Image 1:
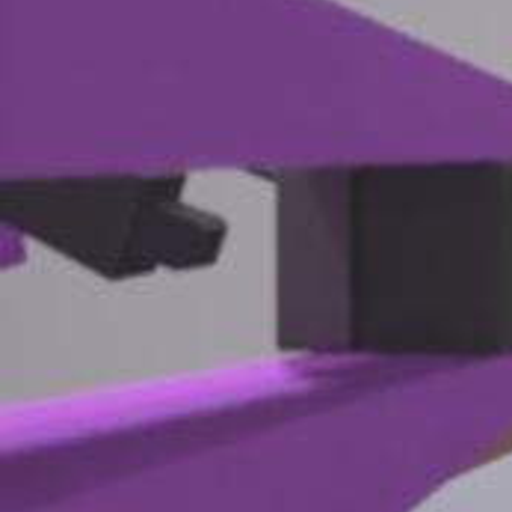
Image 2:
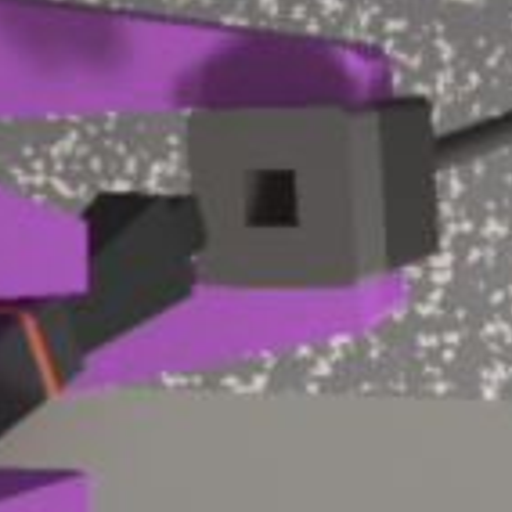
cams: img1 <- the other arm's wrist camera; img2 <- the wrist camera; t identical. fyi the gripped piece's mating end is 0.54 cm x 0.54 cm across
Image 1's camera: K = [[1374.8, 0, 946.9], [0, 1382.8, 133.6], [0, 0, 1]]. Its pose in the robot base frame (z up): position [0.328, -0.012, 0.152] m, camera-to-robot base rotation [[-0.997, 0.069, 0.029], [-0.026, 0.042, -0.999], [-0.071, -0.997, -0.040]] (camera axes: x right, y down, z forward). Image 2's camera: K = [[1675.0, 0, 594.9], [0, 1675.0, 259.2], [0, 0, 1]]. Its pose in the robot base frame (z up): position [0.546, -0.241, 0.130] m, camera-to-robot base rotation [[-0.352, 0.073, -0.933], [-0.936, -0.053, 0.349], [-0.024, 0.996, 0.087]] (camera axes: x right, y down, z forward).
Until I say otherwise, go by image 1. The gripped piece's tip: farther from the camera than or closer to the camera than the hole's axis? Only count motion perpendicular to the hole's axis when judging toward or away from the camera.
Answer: closer
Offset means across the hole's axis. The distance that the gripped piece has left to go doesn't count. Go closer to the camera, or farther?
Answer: Farther.
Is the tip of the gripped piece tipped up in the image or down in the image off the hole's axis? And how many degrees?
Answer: down, 19 degrees
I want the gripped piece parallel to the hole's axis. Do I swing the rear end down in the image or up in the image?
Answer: down
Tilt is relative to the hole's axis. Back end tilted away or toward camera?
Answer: toward
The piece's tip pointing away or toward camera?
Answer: away
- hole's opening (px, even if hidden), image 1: (327, 248)
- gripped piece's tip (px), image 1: (212, 248)
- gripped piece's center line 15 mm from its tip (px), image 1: (69, 197)
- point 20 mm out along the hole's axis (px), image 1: (143, 247)
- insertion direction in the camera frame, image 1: [1.00, 0.00, -0.10]
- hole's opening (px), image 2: (270, 198)
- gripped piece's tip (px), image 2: (184, 213)
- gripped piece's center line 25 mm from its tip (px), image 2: (25, 341)
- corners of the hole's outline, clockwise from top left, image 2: (242, 169), (295, 169), (298, 227), (246, 227)
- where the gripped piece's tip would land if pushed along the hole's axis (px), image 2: (232, 202)
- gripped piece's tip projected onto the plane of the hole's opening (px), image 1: (303, 248)
